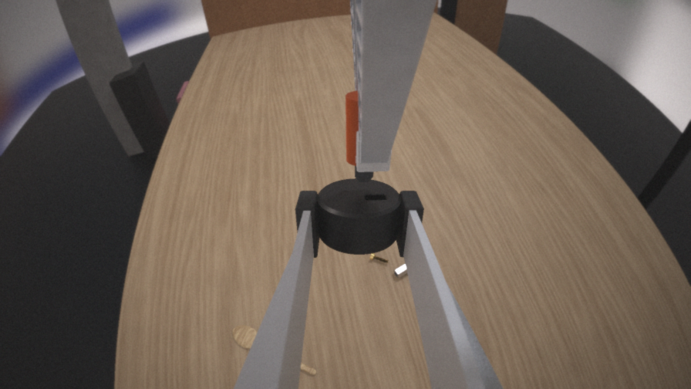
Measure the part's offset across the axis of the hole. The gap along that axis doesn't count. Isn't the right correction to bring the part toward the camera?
Yes
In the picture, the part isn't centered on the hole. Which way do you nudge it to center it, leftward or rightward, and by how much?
Rightward, 5.7 mm
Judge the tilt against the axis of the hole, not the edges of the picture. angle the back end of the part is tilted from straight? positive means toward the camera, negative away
+21.7°
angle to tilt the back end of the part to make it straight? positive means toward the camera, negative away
-21.7°
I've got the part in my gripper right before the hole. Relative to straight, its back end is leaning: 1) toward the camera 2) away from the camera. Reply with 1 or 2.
1
